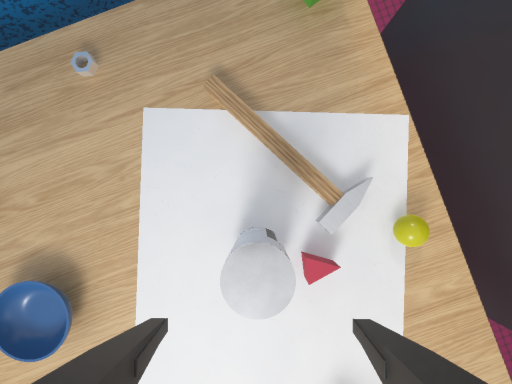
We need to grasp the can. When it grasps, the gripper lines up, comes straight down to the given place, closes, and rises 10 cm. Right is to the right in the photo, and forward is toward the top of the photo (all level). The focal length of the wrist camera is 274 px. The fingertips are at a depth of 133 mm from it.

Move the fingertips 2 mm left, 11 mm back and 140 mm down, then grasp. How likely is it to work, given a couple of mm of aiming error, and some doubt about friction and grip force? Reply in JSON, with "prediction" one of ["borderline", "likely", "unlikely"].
{"prediction": "likely"}

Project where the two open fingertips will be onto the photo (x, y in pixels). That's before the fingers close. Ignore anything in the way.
[213, 268] and [302, 268]

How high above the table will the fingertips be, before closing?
86 mm
